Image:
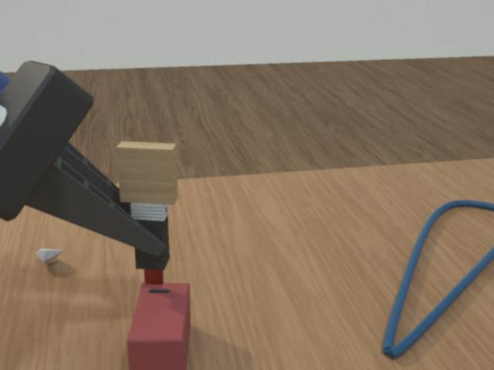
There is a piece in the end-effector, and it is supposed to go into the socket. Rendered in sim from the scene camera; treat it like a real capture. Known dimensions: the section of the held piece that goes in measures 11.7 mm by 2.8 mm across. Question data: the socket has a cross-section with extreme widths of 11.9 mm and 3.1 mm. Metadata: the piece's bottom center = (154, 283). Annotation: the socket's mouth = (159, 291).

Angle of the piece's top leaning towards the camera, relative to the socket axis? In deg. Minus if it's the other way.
0
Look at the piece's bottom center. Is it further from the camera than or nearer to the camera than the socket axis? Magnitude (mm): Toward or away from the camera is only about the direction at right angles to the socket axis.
Further, 4.8 mm
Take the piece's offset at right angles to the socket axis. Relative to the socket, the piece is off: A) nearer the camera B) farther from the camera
B
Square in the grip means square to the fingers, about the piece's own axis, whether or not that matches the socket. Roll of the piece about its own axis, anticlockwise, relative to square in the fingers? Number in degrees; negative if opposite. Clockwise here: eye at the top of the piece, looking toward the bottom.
-20
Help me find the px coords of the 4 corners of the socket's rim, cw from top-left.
(149, 289), (169, 289), (168, 292), (149, 292)
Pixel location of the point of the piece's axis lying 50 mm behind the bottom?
(150, 208)
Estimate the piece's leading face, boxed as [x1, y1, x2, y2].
[144, 281, 163, 285]
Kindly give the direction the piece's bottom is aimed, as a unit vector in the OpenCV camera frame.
[-0.01, 0.92, 0.39]
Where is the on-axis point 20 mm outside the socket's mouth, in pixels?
(157, 262)
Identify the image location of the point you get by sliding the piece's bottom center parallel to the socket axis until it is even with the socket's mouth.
(154, 287)
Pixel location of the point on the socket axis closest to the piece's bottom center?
(158, 287)
